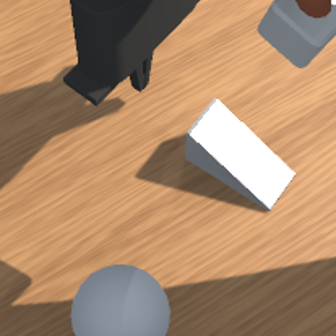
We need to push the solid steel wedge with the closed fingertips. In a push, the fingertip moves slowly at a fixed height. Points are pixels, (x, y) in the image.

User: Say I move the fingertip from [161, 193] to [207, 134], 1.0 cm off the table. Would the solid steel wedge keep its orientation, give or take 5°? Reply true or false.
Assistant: false
